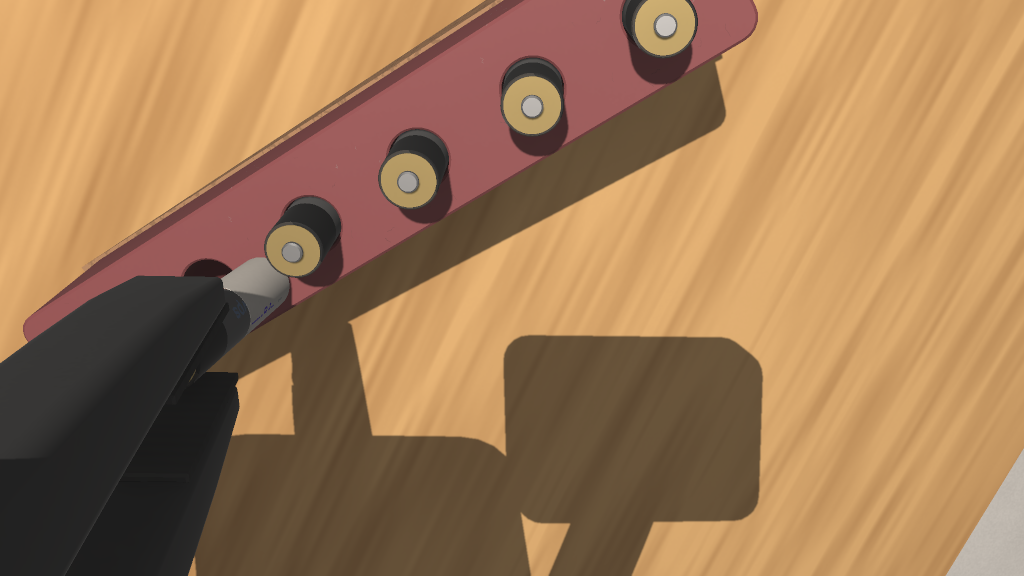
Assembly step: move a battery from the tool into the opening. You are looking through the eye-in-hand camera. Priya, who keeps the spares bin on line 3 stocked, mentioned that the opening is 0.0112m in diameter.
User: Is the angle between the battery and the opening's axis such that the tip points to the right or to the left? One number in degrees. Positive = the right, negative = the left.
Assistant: 3
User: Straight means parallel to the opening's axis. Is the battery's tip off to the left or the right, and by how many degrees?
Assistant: The right, 3°
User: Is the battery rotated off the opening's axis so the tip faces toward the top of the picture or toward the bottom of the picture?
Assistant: Down
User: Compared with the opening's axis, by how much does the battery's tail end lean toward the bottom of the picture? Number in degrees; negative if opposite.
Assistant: -7
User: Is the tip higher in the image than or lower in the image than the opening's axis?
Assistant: Higher
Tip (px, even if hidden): (263, 283)
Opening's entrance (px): (210, 287)
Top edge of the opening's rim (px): (207, 260)
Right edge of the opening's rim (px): (239, 287)
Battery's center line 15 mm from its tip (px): (235, 305)
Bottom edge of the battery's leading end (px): (265, 308)
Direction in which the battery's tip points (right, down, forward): [0.07, -0.26, 0.96]
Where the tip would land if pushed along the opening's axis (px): (264, 281)
